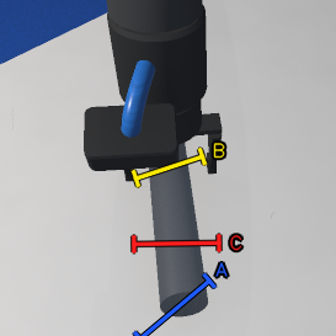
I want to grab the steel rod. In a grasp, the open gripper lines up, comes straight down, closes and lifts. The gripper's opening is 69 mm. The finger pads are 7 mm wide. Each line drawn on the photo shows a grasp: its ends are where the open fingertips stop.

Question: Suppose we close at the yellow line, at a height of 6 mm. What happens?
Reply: It swings in the fingers, since they grip too far from its center of mass.
